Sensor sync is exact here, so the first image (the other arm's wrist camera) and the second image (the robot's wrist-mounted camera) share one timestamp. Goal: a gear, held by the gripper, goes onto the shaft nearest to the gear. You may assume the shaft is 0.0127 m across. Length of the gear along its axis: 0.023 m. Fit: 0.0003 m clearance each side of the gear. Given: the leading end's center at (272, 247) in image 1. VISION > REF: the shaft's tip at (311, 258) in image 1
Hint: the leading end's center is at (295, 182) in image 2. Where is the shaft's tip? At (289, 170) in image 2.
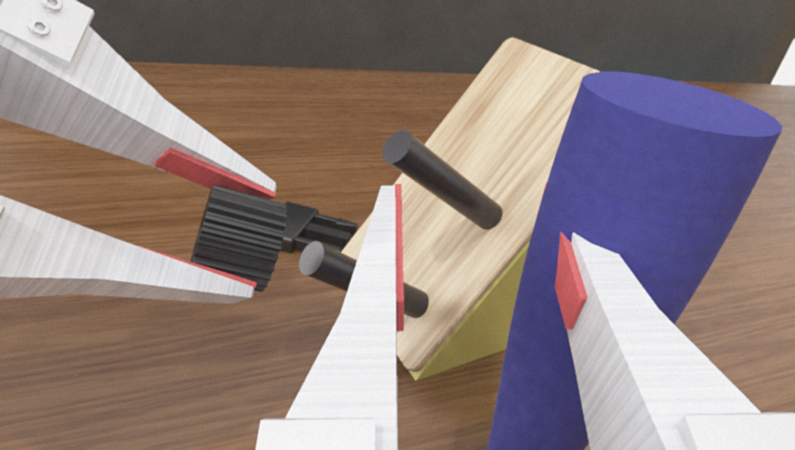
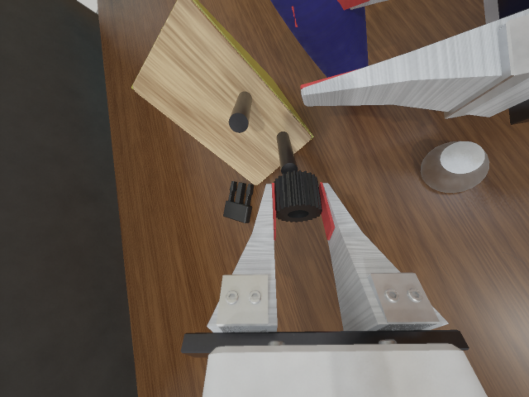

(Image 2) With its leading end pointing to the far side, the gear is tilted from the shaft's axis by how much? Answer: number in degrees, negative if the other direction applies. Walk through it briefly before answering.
If it were straight, the gear would be seen about 35° from end-on
It's seen about 59° from end-on
Its rear end leans 59 - 35 = 24° to the far side, so its leading end points to the near side
Answer: -24

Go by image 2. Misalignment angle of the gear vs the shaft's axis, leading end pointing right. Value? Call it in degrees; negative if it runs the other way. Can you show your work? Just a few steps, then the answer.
Leading end at (295, 182)
20 mm back along its center line: (297, 209)
If it were straight, that would be at (299, 201)
The difference has a component of 3.5 px left
At about 1.62 px/mm, that's 3.5 / 1.62 = 2.2 mm
Its rear end leans asin(2.2 / 20) = 6° that way, so its leading end points right
Answer: 6
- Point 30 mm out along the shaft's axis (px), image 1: (240, 227)
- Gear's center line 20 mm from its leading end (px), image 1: (210, 232)
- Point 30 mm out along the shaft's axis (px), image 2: (294, 194)
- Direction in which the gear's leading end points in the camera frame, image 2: [-0.01, -0.90, 0.45]
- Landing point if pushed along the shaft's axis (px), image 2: (292, 169)
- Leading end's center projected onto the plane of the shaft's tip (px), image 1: (311, 263)

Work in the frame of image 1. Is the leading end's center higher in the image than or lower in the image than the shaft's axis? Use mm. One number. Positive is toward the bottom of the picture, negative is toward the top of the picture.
1.9

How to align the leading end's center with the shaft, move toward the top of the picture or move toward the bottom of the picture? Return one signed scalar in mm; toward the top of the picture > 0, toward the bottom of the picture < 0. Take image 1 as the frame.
1.9
